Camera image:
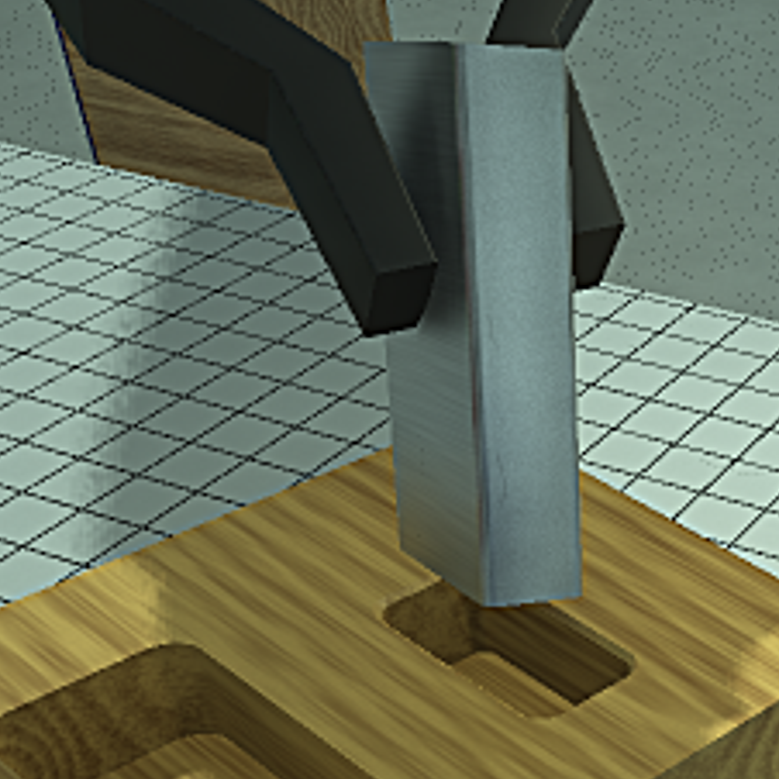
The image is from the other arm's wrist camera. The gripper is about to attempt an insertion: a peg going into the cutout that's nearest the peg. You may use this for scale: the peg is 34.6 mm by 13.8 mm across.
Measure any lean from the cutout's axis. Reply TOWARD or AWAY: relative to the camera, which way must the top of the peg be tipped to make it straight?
TOWARD
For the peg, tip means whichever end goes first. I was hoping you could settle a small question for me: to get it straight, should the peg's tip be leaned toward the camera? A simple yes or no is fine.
No
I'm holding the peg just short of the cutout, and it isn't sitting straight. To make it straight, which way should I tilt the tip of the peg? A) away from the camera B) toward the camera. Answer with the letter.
A
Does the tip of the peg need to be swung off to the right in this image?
Yes.
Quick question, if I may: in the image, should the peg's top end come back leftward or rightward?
It should come back 6° leftward.
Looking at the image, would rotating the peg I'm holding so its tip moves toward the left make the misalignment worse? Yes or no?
Yes
